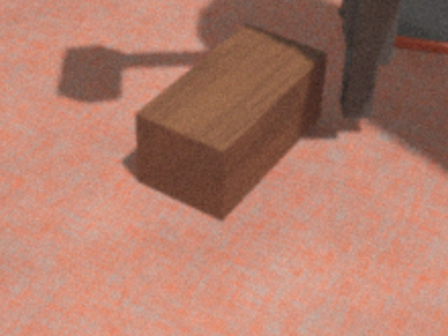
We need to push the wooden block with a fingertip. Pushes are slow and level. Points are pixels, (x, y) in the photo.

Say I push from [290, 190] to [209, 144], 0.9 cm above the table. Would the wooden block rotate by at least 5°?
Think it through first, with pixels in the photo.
In the photo, it goes mostly left.
The center of mass is at [235, 115]. Projected to the push's height, it's at [234, 135].
The push's line passes below the center of mass.
Pushing left, below the center of mass, turns it clockwise.
Answer: Yes.
